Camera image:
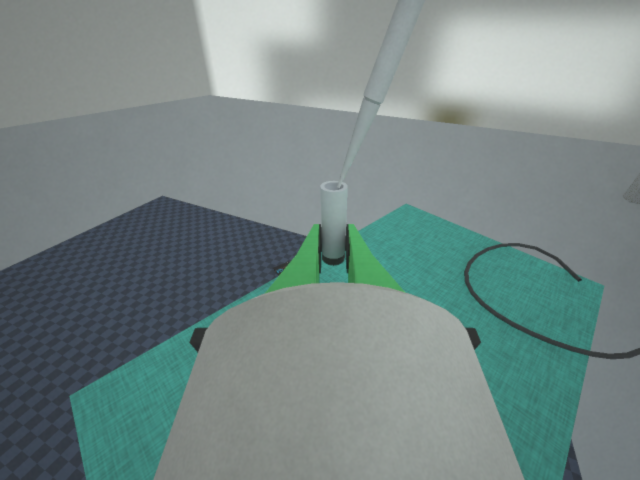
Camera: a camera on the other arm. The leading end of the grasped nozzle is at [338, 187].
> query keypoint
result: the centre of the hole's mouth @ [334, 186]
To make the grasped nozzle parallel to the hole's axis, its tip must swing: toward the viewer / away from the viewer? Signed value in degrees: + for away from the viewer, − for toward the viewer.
-1

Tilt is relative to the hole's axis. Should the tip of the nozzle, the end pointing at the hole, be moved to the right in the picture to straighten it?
Yes

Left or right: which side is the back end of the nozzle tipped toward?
Right

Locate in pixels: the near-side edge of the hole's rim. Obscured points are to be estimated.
[333, 190]

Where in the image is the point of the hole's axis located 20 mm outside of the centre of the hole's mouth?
[334, 139]

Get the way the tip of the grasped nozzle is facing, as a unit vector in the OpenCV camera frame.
[-0.32, 0.76, 0.57]

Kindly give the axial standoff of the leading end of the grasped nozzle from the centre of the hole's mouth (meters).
0.0004

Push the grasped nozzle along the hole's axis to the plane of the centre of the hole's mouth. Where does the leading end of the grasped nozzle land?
[338, 187]
